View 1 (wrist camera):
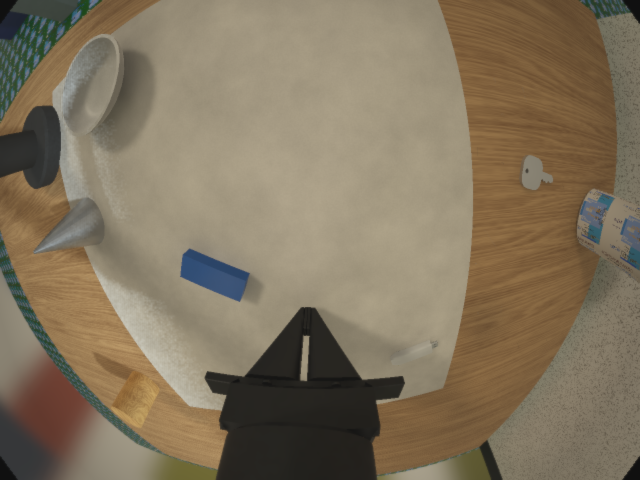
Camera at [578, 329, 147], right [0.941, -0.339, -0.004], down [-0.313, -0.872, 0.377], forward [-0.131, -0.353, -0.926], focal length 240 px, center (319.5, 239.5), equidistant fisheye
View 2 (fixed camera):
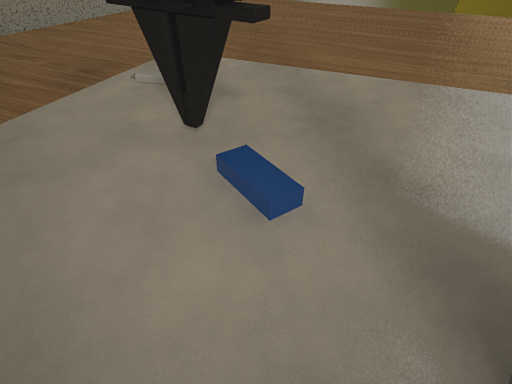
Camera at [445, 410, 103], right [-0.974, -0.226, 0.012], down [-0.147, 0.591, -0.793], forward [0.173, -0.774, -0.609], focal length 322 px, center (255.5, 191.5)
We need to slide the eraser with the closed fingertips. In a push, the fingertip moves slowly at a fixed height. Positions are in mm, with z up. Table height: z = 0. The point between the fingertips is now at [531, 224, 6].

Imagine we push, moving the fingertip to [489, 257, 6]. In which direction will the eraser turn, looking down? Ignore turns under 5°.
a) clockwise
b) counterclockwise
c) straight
c

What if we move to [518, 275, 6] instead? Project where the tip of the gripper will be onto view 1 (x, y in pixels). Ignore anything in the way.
[262, 258]

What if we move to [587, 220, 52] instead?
[397, 336]

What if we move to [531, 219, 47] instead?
[308, 356]

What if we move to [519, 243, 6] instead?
[283, 295]

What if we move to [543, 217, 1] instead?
[326, 308]
